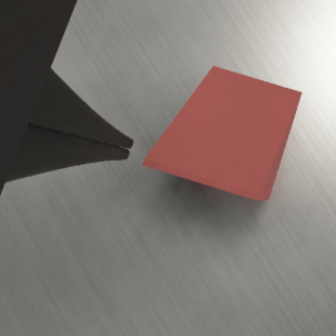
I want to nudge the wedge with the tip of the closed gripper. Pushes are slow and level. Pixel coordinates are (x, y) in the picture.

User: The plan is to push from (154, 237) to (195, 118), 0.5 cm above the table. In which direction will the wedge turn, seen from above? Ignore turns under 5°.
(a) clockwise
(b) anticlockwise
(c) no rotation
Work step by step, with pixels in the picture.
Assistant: In the picture, it goes mostly up.
The center of mass is at (230, 143). Projected to the push's height, it's at (234, 146).
The push's line passes left of the center of mass.
Pushing up, left of the center of mass, turns it clockwise.
Answer: a
